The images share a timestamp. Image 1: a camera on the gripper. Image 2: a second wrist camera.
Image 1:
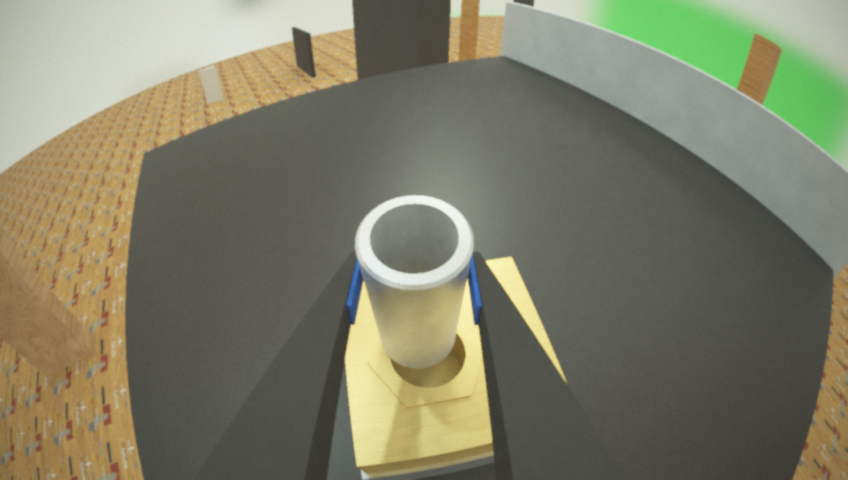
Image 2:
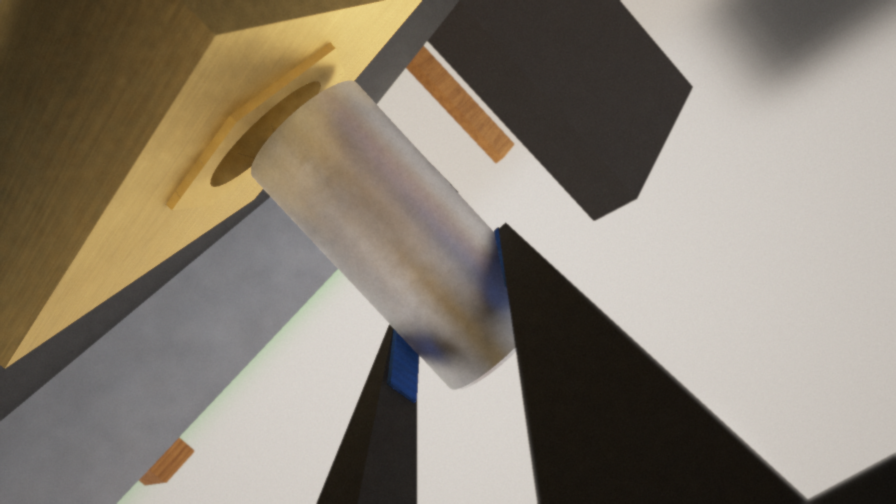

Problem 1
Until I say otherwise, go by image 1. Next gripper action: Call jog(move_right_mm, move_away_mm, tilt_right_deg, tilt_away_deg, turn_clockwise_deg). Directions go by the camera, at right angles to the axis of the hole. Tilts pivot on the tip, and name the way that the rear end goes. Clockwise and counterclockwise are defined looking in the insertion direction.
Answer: jog(5.1, -8.4, 0, 7, 0)
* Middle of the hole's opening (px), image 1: (427, 352)
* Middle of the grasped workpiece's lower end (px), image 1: (417, 332)
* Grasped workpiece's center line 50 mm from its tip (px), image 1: (415, 280)
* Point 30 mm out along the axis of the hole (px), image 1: (429, 321)
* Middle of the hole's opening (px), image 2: (267, 134)
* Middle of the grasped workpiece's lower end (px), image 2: (306, 131)
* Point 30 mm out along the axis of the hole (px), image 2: (352, 218)
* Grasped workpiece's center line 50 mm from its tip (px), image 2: (434, 268)
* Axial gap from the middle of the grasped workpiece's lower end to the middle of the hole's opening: 5.1 mm
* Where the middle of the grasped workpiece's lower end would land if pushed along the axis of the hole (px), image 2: (292, 117)
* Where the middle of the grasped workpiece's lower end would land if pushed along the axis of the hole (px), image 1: (417, 337)
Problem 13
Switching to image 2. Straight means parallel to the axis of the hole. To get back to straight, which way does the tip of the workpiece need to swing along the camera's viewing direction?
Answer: Toward the camera
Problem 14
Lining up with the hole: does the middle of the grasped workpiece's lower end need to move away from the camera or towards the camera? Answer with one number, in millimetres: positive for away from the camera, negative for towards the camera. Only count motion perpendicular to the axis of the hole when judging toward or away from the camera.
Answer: -5.9
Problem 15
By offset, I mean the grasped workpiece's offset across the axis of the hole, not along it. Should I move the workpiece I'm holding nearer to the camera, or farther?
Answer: I should move it nearer.
